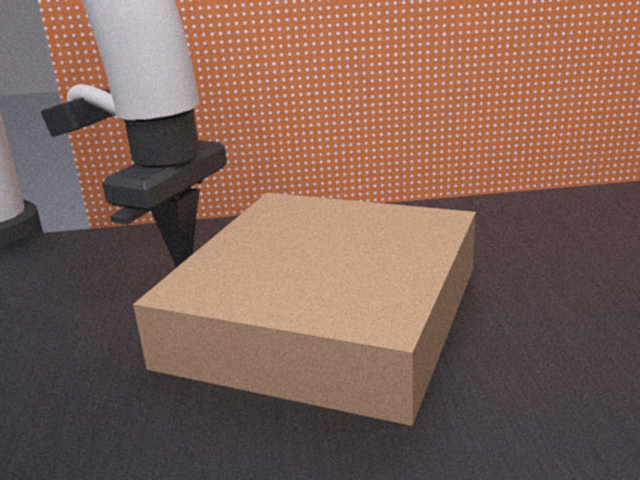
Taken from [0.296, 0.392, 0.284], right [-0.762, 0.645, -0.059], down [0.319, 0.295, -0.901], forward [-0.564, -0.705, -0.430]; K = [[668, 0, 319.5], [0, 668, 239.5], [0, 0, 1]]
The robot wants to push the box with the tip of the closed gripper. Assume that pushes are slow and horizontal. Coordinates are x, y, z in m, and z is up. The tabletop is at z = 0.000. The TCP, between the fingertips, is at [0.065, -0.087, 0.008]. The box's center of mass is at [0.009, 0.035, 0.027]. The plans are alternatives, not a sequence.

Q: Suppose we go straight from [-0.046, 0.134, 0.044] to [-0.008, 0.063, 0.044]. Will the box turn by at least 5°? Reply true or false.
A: false

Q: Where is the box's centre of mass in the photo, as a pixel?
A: [324, 284]

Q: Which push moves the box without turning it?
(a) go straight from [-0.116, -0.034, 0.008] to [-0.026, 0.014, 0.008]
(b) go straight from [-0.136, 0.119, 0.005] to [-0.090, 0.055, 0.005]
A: (a)
